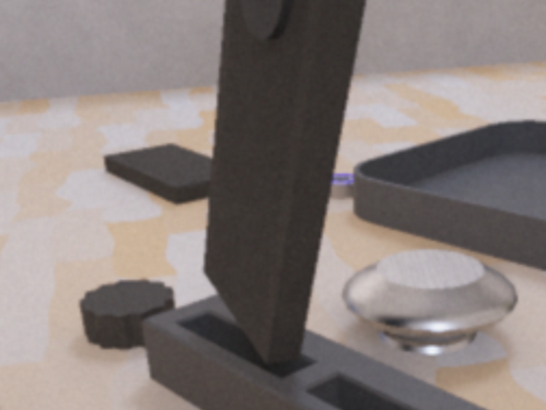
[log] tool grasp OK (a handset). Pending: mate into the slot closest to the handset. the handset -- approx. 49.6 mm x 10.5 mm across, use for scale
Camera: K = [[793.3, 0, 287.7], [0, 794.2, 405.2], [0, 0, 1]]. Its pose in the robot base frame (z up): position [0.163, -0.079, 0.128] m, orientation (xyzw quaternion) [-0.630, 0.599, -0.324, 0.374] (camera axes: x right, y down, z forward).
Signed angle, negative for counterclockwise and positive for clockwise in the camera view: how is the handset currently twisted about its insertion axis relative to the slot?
15°

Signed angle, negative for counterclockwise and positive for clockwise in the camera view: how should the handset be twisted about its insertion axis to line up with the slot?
-15°

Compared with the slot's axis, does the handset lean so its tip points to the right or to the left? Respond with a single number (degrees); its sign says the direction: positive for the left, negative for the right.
9

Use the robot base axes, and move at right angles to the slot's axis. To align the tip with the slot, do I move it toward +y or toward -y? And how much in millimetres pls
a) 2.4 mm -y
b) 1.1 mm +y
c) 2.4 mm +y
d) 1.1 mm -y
c

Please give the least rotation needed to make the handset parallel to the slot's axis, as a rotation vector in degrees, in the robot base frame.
[-11, 8, 0]

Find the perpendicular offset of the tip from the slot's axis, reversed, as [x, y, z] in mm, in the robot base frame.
[-0.4, 2.4, 0.0]

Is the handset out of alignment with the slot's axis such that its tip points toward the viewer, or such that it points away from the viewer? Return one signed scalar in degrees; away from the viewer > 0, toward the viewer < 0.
10

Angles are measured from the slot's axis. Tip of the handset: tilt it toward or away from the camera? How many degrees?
Toward, 10°

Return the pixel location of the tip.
x=248, y=315

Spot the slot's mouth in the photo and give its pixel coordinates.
x=241, y=340

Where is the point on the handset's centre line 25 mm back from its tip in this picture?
x=257, y=241

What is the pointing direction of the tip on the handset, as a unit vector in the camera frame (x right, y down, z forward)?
[-0.14, 0.76, 0.63]

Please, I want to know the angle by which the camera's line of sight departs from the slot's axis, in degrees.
64°

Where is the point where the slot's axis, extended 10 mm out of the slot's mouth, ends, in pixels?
x=239, y=310

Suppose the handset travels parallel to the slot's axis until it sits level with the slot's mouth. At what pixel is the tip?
x=249, y=340

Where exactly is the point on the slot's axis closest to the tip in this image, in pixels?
x=240, y=316
